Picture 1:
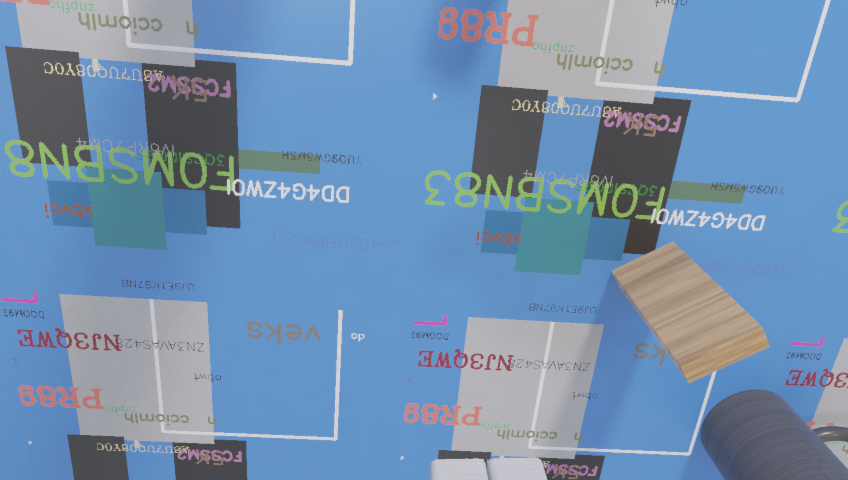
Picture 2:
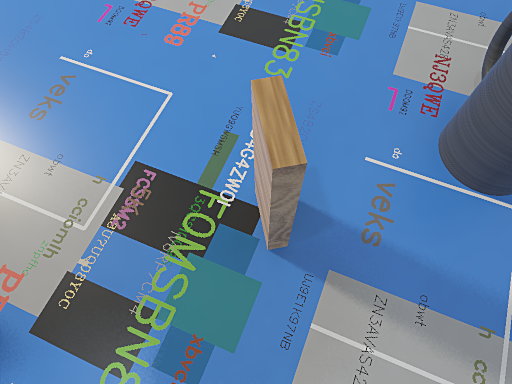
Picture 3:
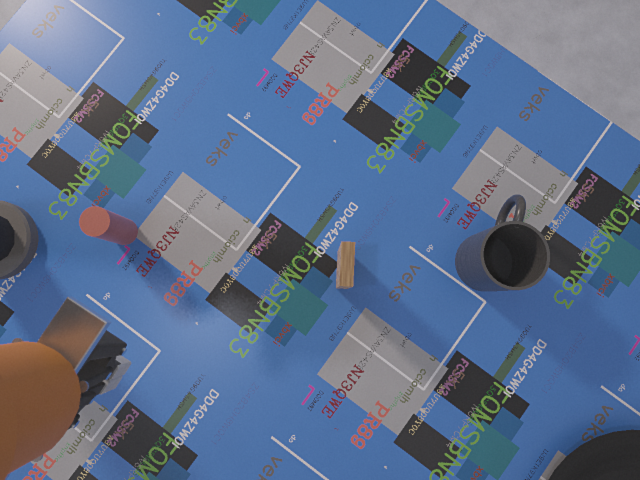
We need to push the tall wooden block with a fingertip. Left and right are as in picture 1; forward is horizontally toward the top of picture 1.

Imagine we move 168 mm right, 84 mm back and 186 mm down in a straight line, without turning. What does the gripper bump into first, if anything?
The tall wooden block
